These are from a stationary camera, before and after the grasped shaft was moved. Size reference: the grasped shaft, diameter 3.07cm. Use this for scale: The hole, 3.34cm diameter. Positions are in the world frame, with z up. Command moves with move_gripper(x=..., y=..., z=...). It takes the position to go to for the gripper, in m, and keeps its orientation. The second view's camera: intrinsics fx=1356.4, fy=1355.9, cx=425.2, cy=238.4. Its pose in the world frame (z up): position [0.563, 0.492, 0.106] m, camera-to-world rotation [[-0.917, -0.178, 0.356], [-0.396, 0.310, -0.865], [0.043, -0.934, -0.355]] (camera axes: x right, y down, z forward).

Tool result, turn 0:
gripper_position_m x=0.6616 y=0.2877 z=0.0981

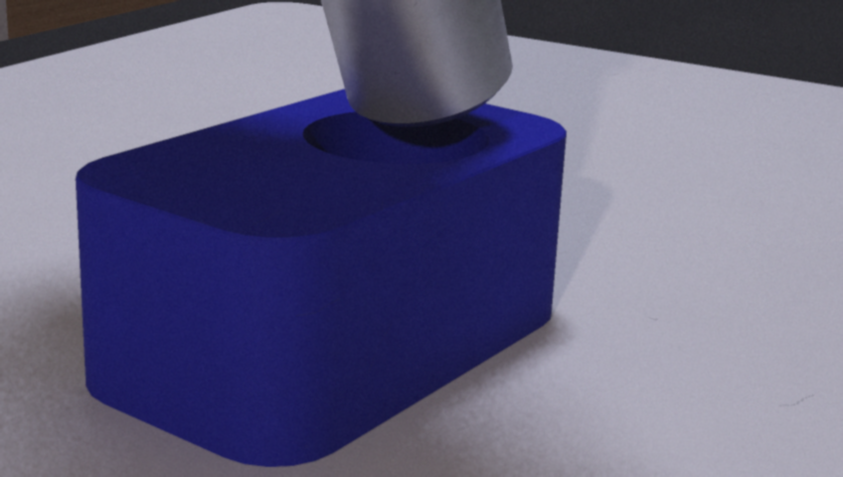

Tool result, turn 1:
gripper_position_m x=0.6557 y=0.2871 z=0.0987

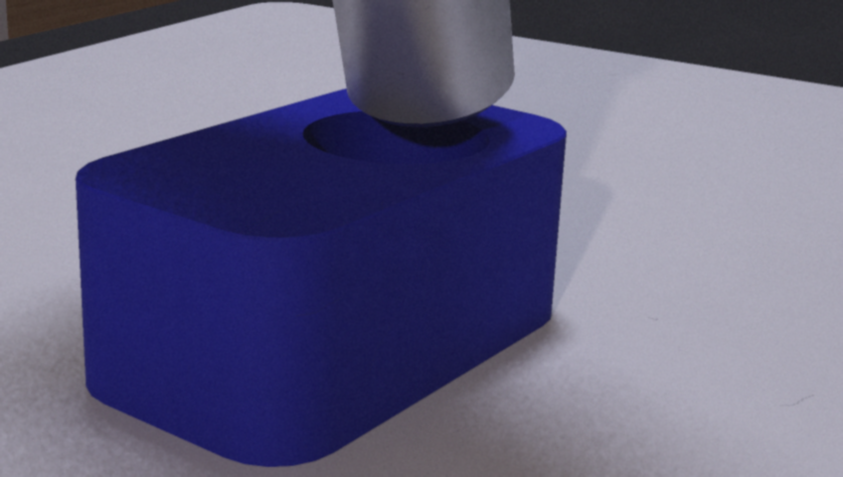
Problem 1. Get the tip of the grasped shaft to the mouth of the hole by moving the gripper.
move_gripper(x=0.6582, y=0.2965, z=0.0917)
